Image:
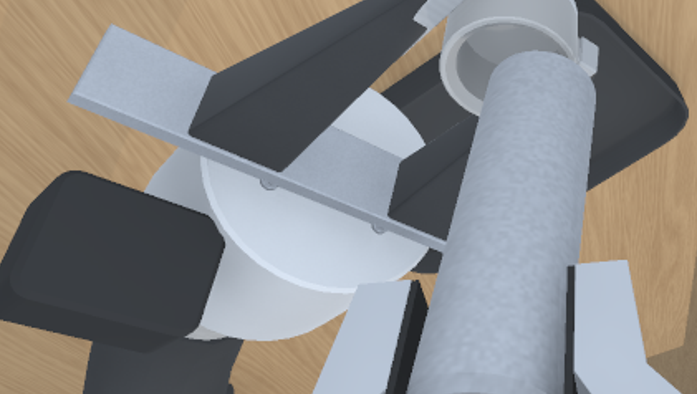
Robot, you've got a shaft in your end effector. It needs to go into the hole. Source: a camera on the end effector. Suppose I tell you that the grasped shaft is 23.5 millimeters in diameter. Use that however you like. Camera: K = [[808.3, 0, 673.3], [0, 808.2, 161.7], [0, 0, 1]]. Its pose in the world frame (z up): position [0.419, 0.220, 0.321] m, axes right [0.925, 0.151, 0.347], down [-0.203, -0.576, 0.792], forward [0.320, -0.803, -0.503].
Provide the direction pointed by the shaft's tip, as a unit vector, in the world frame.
[0.37, -0.18, -0.91]
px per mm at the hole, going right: 4.6
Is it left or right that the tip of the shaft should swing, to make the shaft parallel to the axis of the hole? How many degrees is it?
left, 5 degrees
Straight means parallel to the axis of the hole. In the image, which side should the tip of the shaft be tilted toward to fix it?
Left
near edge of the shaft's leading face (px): (546, 53)
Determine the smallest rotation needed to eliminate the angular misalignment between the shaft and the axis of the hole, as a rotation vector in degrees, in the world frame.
[1, 5, -1]
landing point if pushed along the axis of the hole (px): (544, 74)
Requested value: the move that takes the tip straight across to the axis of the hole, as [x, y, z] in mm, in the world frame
[-7.3, -0.4, -2.1]
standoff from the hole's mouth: 5.0 mm
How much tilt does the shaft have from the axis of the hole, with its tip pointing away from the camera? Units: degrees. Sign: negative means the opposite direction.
1
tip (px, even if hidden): (543, 88)
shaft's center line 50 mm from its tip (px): (510, 265)
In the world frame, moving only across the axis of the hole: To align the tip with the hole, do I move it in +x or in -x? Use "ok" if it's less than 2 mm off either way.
-x
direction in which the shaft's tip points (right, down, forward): [0.00, -0.69, 0.72]
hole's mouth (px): (509, 74)
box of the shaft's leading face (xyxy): [499, 53, 587, 122]
